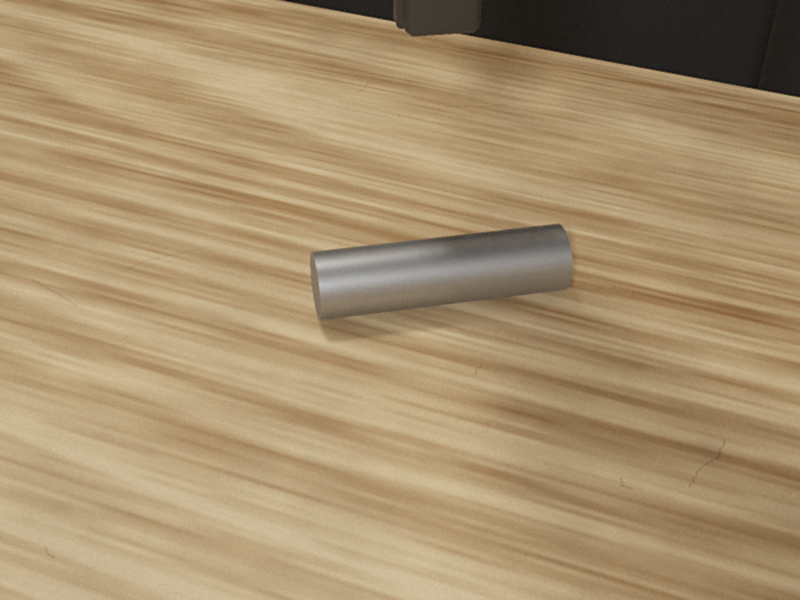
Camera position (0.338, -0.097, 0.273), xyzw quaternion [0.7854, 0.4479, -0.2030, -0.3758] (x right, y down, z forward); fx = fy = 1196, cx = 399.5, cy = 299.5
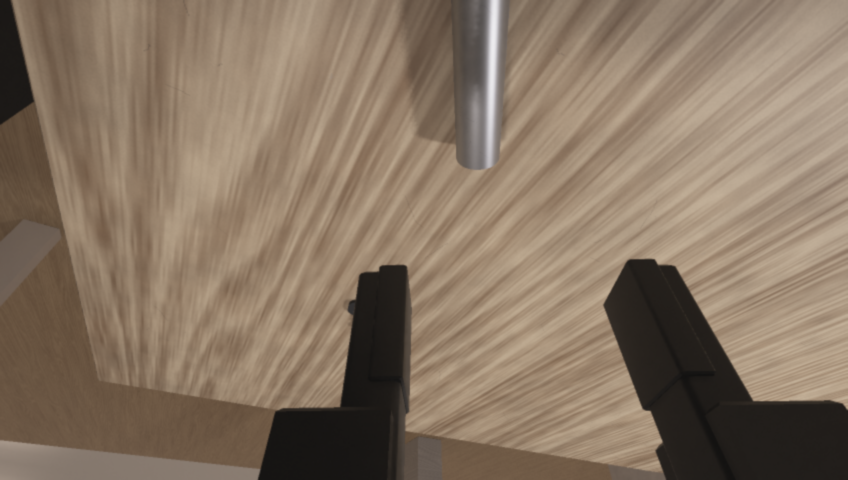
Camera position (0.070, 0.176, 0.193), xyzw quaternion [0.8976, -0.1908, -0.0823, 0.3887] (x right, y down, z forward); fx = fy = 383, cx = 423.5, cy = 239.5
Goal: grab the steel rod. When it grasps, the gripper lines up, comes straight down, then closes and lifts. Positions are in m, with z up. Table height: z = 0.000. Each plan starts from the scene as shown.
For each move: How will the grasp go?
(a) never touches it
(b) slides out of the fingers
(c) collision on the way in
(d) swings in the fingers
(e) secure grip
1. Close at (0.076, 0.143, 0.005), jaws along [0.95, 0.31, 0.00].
b
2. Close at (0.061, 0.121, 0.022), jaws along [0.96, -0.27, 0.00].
b
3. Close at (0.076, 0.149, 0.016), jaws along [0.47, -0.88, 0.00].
c
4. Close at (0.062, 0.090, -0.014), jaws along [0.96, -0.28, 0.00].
c
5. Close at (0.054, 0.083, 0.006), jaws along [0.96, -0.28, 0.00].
e
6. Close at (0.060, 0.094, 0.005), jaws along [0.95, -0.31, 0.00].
e
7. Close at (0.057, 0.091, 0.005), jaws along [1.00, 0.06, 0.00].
e
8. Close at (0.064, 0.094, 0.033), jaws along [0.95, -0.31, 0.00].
a
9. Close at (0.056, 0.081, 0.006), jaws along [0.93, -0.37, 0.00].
e
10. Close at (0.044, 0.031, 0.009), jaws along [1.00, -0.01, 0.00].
a
